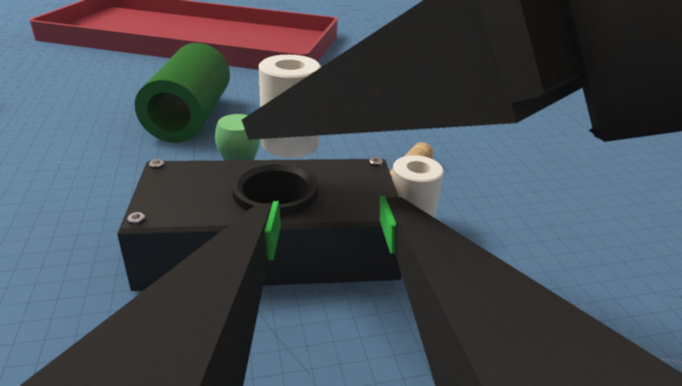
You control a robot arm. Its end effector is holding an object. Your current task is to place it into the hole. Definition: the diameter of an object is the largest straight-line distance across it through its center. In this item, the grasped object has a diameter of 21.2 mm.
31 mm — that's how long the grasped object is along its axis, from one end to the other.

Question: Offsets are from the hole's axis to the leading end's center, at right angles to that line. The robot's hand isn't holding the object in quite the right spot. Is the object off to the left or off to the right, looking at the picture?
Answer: It's off to the right.
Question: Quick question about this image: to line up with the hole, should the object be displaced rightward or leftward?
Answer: It should be displaced leftward.
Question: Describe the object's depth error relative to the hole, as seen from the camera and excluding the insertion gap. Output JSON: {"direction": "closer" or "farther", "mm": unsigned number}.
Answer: {"direction": "farther", "mm": 2.8}
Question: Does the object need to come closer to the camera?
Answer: Yes.
